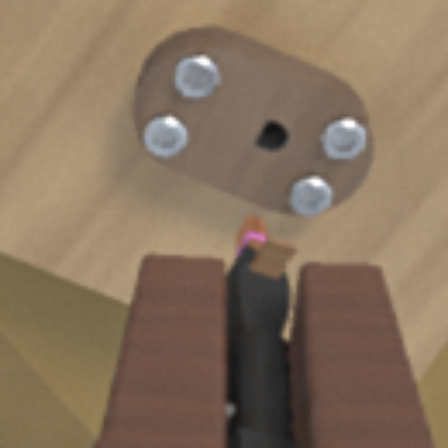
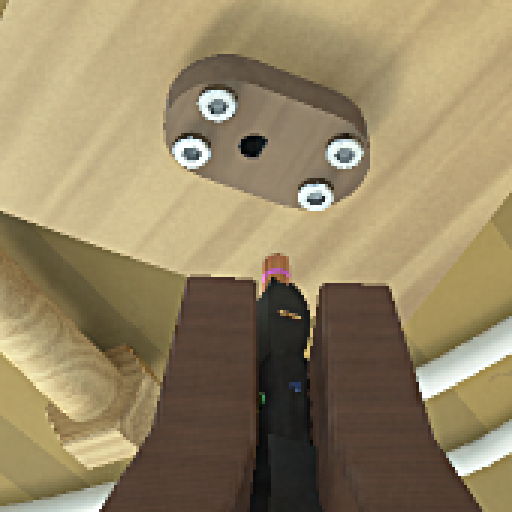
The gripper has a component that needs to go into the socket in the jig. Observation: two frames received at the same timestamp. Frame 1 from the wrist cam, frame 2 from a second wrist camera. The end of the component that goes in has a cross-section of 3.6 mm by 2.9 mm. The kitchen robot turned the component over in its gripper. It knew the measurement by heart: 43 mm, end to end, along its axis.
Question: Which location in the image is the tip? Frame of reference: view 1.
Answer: (250,228)
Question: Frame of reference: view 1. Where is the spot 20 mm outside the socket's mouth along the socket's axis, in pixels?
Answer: (275,224)
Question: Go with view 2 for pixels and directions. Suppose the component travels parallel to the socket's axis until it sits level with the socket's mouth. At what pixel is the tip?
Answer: (273,152)
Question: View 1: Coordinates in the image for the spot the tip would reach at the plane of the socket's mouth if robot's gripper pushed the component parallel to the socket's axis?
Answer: (248,128)
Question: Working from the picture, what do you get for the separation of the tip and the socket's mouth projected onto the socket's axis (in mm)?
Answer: 22.6
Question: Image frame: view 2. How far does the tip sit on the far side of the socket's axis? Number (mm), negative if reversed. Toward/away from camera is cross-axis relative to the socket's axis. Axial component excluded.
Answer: 1.3
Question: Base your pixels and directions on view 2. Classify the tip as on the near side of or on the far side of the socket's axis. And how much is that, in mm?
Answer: 1.3 mm to the far side
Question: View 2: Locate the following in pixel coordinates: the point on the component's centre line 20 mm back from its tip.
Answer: (279,376)
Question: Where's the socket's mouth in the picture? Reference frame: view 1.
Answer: (270,136)
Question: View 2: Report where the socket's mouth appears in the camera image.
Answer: (254,146)
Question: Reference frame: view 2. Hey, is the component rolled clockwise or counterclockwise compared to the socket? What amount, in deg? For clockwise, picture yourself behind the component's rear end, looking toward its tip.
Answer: Can't tell exactly from this view: probably between 12 degrees clockwise and 19 degrees counterclockwise. A closer look or another angle would help.
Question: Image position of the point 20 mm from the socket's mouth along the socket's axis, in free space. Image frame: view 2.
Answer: (255,243)
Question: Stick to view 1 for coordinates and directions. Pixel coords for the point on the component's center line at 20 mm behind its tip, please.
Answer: (253,360)
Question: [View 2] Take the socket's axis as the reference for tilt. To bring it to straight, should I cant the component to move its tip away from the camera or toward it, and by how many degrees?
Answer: Tip toward the camera, 6°
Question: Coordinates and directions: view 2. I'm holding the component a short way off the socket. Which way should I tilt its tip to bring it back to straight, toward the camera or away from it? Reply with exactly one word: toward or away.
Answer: toward
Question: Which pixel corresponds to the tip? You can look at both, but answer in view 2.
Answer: (277,264)
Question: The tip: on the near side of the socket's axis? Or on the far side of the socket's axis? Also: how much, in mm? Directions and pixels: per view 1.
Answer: 1.3 mm to the near side
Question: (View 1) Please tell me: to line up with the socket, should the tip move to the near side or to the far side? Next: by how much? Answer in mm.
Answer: 1.3 mm to the far side
